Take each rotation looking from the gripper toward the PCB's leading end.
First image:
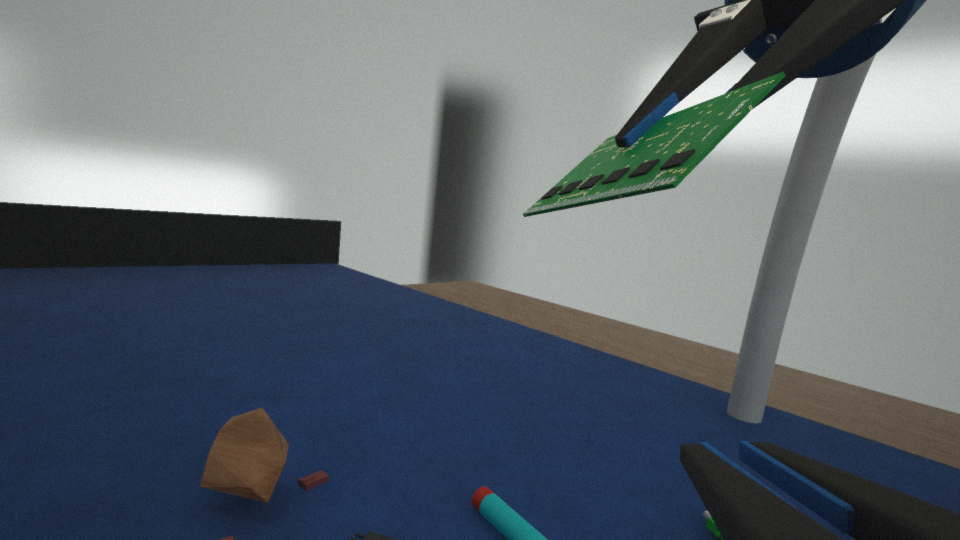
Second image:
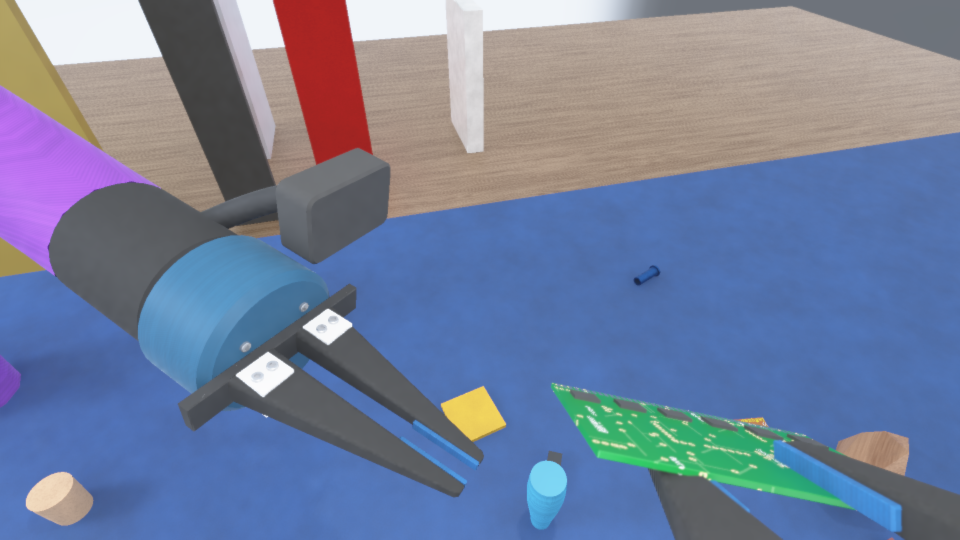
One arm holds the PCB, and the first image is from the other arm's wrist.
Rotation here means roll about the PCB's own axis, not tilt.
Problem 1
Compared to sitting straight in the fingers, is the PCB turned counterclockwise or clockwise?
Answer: Clockwise
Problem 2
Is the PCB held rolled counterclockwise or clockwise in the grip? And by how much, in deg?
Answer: Clockwise, 13°
